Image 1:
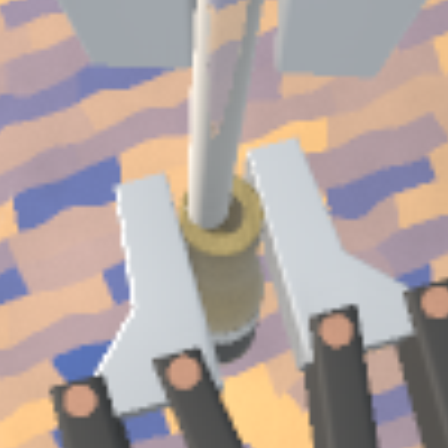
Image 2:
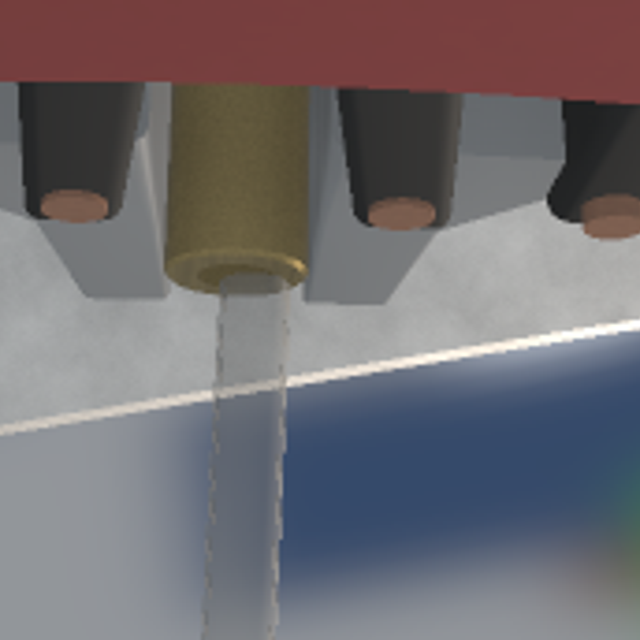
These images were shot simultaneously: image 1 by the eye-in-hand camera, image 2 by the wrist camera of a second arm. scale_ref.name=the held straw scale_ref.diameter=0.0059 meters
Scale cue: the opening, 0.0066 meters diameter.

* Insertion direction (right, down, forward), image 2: [0.02, -0.98, 0.21]
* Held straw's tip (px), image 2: (255, 284)
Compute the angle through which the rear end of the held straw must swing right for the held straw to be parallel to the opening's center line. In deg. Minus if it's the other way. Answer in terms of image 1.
-1
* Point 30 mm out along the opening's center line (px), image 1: (222, 164)
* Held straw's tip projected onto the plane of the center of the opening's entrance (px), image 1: (207, 208)
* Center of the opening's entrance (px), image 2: (235, 276)
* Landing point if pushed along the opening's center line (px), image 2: (255, 281)
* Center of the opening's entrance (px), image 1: (221, 213)
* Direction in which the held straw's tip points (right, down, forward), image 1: [-0.06, 0.19, 0.98]
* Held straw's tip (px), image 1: (207, 208)
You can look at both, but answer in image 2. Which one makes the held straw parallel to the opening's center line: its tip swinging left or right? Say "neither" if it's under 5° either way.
neither
